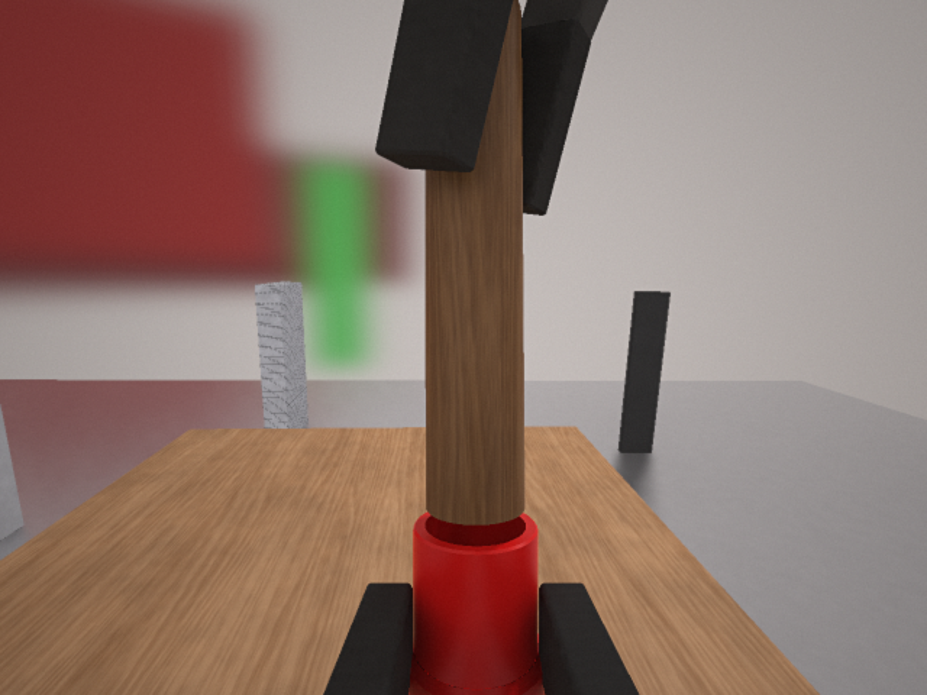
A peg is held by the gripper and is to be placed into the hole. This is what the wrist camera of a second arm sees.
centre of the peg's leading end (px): [475, 505]
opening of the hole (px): [475, 523]
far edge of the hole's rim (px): [475, 505]
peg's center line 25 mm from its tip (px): [474, 372]
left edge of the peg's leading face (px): [426, 504]
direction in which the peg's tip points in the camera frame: [0.00, 1.00, -0.02]
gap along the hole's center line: 3.4 mm
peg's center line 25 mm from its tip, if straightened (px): [475, 372]
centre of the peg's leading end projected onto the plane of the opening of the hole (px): [475, 523]
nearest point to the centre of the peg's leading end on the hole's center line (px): [475, 505]
